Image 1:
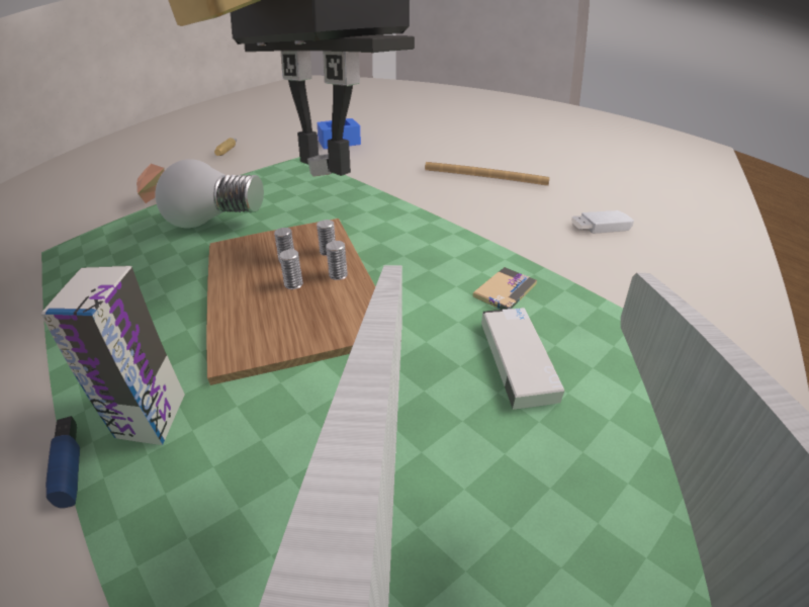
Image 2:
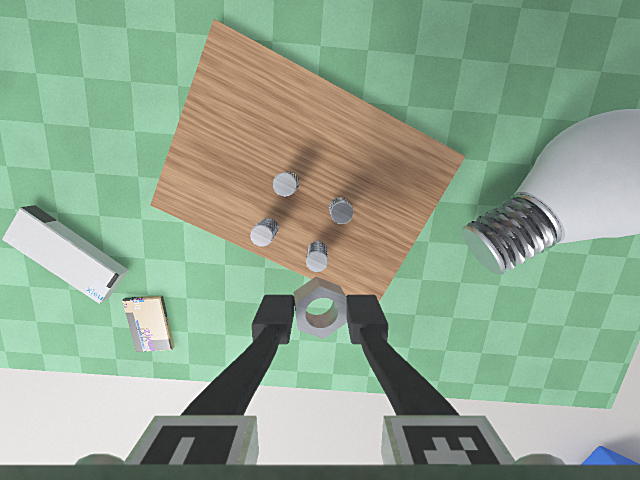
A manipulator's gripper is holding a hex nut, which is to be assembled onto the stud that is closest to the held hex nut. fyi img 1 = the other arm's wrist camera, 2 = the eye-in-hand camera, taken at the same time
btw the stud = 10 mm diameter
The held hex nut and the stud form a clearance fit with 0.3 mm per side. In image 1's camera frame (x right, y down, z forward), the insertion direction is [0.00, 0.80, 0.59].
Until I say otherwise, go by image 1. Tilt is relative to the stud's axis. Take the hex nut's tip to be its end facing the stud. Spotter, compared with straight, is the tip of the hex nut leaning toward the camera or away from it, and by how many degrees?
Toward the camera, 8°

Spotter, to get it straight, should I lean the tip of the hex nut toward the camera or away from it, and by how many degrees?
Away from the camera, 8°

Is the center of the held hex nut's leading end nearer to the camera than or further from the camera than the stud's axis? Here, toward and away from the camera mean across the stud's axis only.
further

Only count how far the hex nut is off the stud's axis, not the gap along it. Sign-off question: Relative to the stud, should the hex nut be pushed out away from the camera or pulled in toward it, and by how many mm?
In toward the camera, 3 mm

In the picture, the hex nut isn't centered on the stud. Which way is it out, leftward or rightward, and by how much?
Rightward, 3 mm

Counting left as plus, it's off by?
-3 mm

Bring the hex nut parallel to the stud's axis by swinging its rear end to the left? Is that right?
no
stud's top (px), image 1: (325, 223)
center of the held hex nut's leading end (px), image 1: (325, 171)
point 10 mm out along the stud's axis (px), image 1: (323, 207)
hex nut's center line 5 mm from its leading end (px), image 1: (324, 163)
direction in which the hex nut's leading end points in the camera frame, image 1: [0.12, 0.86, 0.49]
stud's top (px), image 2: (316, 261)
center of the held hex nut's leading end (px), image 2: (317, 300)
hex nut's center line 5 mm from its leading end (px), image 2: (320, 307)
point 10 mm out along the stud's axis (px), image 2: (316, 269)
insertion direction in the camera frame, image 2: [0.00, -0.25, 0.97]
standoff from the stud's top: 29 mm
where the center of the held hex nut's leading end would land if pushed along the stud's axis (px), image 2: (318, 270)
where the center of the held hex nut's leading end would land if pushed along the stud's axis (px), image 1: (330, 220)
